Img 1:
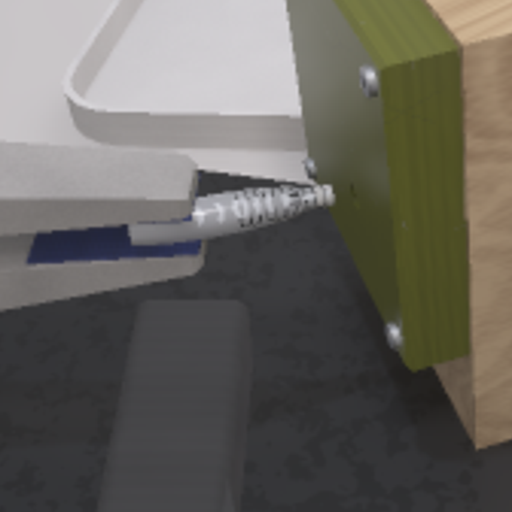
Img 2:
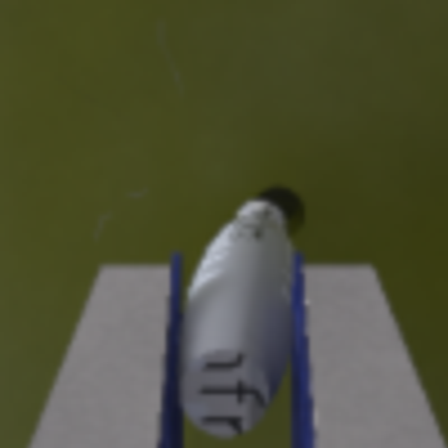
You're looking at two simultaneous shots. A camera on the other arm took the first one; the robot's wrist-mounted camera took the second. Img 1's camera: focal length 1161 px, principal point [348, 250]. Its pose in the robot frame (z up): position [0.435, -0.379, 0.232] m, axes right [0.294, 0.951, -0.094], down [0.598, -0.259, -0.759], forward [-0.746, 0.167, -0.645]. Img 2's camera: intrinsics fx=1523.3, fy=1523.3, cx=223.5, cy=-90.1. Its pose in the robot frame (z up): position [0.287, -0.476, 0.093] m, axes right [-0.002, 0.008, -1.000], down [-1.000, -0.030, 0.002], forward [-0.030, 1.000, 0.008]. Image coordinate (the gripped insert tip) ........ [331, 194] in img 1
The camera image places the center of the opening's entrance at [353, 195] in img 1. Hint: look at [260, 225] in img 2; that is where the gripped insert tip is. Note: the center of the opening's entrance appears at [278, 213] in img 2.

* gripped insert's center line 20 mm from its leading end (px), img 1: [233, 212]
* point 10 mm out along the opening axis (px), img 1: [306, 208]
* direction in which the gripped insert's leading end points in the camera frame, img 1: [0.96, -0.19, 0.19]
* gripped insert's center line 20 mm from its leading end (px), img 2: [245, 293]
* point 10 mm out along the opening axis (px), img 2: [281, 239]
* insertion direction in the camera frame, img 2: [0.01, -0.03, 1.00]
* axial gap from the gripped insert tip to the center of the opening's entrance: 4.5 mm
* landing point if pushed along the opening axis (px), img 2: [259, 213]
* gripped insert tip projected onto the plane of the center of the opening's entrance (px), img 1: [353, 188]
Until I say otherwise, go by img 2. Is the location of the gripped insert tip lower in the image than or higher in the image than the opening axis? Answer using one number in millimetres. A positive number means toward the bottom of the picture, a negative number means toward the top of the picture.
0.0
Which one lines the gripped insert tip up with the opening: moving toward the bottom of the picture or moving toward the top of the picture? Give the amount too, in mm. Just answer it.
0.0 mm
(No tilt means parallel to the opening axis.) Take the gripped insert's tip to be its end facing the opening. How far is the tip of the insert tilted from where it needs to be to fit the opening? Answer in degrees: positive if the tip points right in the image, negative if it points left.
+4°
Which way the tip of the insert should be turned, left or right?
It should be turned to the left.
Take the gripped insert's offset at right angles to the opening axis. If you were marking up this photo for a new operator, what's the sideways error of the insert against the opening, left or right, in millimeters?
Left, 1.7 mm
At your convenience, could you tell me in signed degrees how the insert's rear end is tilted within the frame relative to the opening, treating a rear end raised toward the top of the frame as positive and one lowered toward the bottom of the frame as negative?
-2°
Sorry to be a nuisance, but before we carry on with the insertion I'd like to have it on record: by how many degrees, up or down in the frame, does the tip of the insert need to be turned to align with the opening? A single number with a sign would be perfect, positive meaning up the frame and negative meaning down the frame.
-2°
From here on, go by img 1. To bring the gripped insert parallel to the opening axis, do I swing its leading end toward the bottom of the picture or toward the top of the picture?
up
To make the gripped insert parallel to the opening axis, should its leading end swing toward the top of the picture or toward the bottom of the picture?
up
